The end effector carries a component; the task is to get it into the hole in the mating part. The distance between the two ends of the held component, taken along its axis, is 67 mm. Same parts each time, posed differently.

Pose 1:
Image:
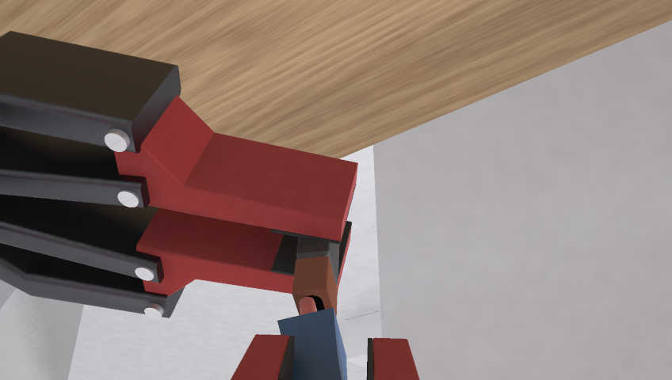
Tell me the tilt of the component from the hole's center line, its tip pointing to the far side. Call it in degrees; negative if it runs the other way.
3

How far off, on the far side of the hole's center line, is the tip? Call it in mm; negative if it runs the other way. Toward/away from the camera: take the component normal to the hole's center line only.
-0.5

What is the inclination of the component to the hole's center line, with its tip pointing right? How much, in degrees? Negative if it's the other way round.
-10
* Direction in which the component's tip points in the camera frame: [-0.15, -0.59, 0.79]

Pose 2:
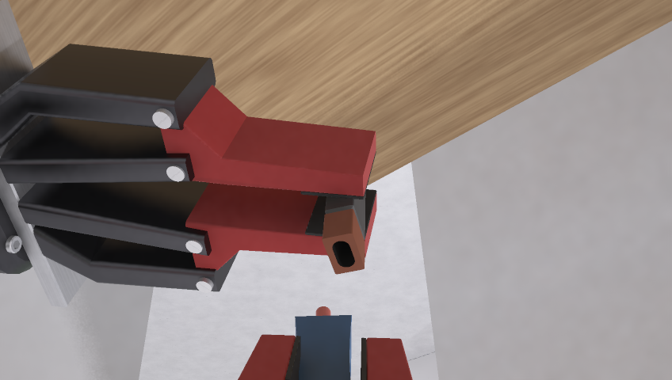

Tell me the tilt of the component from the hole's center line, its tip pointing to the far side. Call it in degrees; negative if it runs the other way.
8

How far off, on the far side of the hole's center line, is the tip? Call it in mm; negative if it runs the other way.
2.1

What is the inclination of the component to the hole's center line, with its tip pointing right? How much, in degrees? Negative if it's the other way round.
-4
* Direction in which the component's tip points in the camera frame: [-0.04, -0.46, 0.89]

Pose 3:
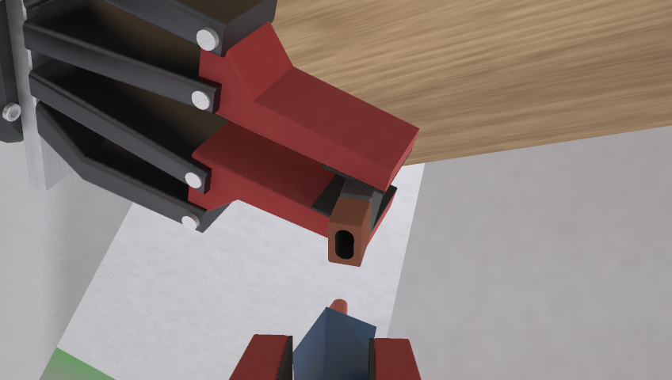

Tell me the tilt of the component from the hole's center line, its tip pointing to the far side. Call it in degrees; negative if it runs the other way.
3

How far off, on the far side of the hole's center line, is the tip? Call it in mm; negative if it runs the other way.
7.8

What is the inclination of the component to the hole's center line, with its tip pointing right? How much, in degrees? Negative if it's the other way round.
-11
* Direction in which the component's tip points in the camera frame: [0.04, -0.57, 0.82]

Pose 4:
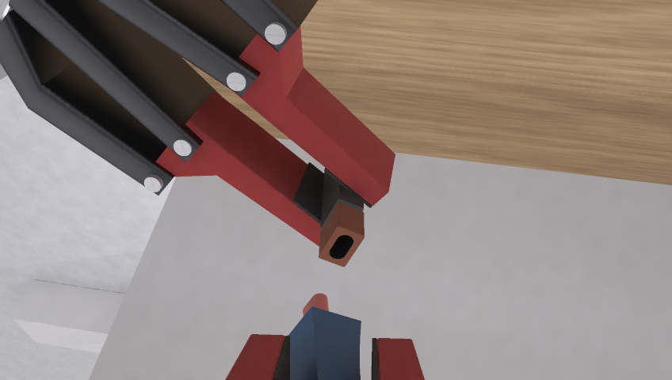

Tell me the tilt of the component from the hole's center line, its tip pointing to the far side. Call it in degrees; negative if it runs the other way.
-4

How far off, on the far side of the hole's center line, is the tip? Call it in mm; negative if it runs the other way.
-5.7

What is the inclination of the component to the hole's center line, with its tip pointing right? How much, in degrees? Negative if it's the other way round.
-6
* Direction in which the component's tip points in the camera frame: [-0.09, -0.64, 0.76]

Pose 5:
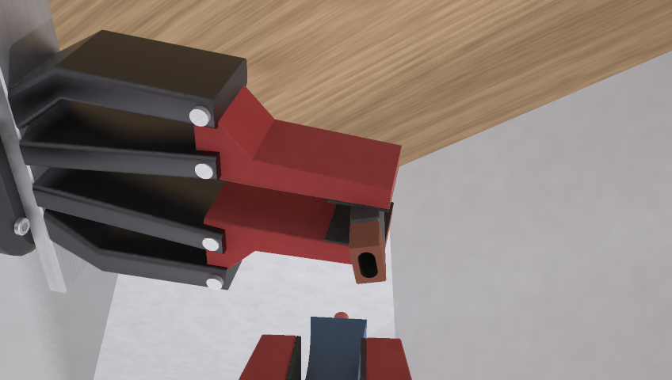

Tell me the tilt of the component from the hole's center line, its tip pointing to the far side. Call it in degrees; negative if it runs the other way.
12

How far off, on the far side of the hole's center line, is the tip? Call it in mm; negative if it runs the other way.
-0.3

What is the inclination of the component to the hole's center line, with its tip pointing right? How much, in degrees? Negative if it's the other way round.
2
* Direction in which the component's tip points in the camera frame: [0.07, -0.39, 0.92]

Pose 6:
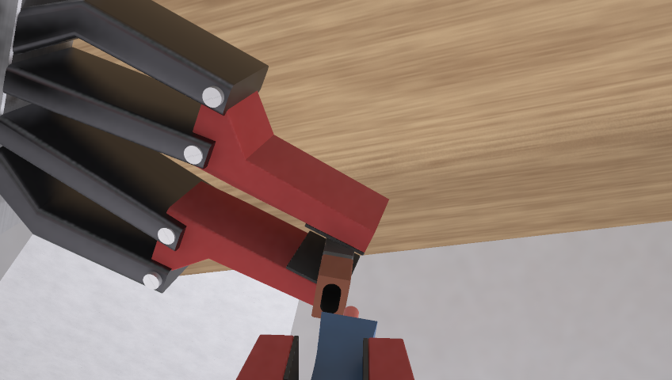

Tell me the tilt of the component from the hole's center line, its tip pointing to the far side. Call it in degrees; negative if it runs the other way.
-5

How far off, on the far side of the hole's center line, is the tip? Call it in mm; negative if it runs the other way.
-2.1

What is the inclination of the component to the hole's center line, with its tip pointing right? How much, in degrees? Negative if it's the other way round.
3
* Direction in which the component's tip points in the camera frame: [0.14, -0.47, 0.87]
